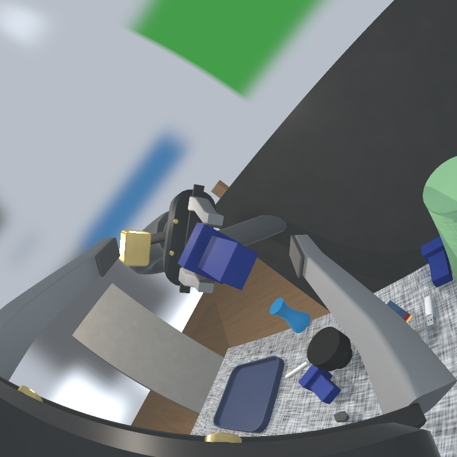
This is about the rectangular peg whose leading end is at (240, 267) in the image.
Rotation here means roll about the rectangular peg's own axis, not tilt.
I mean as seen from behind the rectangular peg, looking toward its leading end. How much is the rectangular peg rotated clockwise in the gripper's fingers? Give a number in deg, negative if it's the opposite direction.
-19.0

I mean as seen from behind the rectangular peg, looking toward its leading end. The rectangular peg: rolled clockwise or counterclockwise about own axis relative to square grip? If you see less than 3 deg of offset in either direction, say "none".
counterclockwise

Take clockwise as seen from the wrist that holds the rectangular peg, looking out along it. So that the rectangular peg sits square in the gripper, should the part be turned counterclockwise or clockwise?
clockwise

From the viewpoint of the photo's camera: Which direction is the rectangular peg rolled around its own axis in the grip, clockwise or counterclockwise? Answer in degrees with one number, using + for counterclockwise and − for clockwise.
-19.0

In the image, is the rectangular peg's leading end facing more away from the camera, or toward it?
toward
